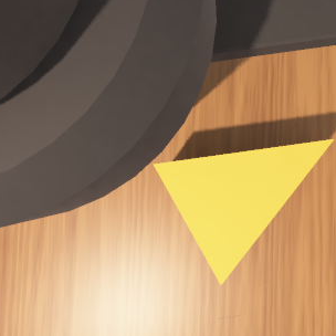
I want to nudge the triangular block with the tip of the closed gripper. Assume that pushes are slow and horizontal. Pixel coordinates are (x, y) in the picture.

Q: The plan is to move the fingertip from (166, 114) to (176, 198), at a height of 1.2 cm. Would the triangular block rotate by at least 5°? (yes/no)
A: yes
